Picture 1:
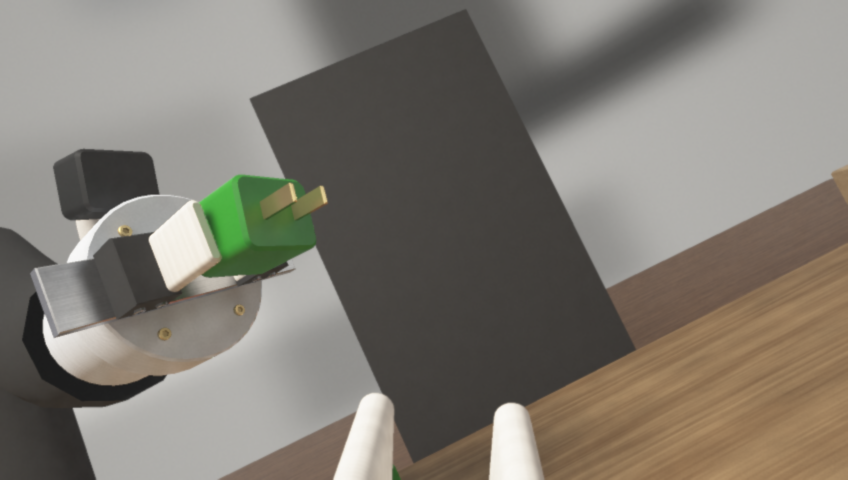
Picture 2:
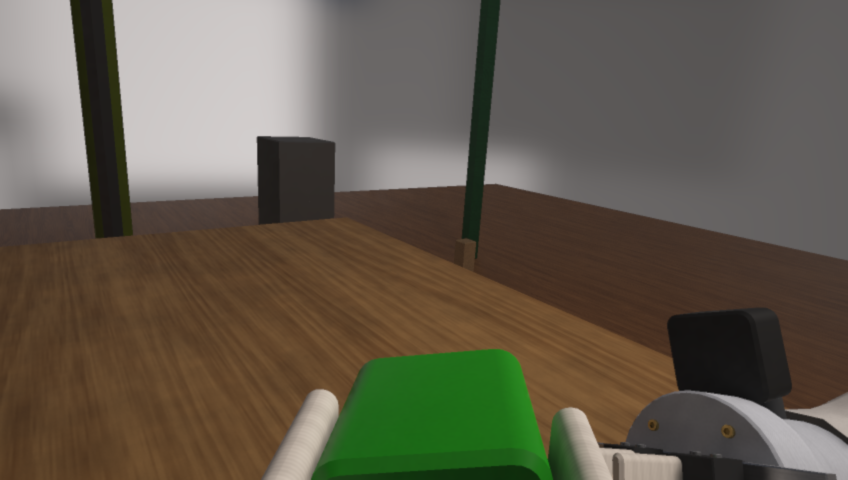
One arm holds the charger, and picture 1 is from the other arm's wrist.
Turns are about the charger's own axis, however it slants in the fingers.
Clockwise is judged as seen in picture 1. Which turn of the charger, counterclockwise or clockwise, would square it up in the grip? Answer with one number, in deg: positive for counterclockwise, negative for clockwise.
9

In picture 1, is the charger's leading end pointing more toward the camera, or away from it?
Toward
